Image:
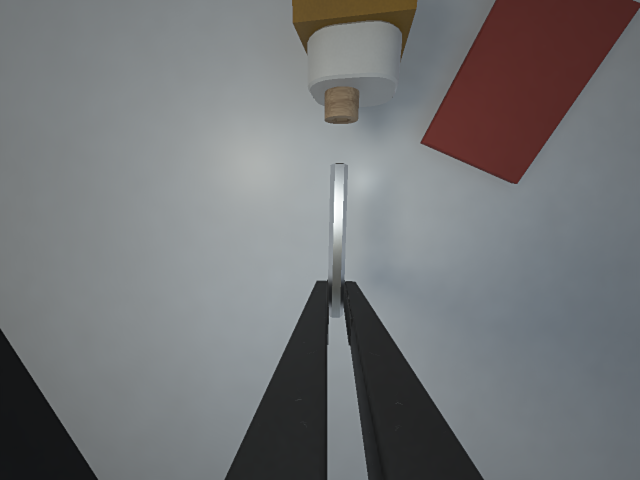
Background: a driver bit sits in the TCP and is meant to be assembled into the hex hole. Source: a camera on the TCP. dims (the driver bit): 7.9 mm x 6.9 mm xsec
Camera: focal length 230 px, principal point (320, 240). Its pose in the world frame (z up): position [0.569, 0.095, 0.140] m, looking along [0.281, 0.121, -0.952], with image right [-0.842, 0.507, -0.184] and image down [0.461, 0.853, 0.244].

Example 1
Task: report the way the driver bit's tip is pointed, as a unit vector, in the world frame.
[-0.51, -0.85, -0.11]
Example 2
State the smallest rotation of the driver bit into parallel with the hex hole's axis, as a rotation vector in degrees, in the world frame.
[-5, 3, -1]
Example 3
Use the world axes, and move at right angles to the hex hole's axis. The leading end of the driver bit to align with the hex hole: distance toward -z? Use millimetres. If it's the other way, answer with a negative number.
3
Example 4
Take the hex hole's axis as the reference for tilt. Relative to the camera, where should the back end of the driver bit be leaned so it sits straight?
Away from the camera
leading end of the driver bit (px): (339, 164)
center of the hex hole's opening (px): (341, 120)
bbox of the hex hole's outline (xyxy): [331, 117, 350, 122]
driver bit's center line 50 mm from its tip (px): (336, 272)
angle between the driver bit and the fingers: 84°
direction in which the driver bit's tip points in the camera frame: [0.02, -0.99, -0.14]
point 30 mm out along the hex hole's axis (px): (339, 190)
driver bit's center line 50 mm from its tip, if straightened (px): (336, 269)
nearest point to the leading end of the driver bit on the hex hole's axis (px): (339, 164)
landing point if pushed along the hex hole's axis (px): (340, 118)
